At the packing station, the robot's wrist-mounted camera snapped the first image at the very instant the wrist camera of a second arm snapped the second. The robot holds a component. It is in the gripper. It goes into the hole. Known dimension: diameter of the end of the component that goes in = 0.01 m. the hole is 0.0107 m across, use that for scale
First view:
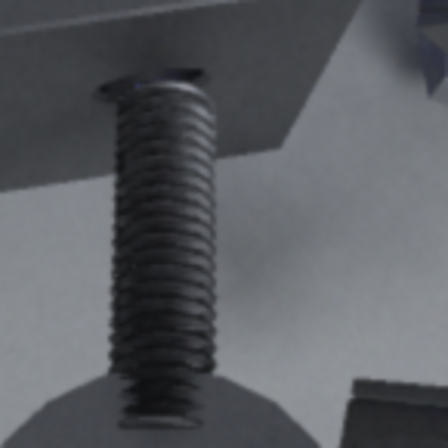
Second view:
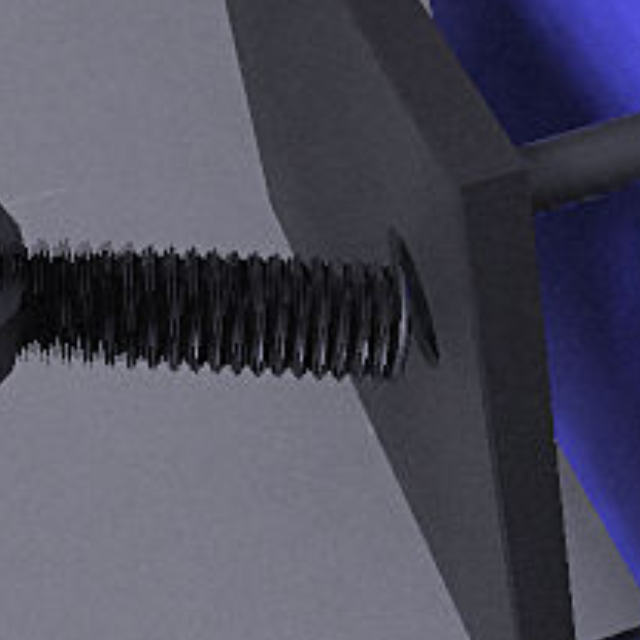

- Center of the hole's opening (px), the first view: (152, 86)
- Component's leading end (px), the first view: (165, 104)
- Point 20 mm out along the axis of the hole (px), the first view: (185, 288)
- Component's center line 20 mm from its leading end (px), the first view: (163, 291)
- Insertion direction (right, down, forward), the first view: [-0.16, -0.98, 0.12]
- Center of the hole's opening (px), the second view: (413, 299)
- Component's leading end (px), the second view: (398, 323)
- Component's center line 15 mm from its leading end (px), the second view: (208, 311)
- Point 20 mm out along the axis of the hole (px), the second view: (168, 373)
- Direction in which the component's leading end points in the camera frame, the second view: [0.95, 0.05, 0.30]
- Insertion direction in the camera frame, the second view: [0.93, -0.30, 0.22]
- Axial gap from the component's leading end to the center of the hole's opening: 0.2 cm
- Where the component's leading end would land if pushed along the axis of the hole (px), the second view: (418, 316)
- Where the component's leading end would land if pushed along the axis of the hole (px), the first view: (162, 87)
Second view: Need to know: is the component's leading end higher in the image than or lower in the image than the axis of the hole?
Lower
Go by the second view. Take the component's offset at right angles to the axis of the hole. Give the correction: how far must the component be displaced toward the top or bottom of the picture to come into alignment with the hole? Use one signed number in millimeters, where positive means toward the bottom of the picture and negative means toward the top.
-1 mm
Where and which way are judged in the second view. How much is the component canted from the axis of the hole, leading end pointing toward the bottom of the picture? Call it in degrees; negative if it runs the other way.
20.3
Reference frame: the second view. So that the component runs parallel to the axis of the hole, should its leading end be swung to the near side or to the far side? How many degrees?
4.6° to the near side
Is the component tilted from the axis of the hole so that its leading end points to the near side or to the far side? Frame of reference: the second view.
Far side
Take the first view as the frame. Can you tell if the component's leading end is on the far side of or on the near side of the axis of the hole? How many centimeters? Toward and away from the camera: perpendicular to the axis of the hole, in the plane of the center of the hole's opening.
0.1 cm to the far side
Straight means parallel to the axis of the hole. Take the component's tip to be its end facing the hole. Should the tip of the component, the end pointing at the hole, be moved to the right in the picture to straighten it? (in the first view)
No
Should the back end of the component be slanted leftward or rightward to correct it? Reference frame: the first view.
It should be slanted rightward.
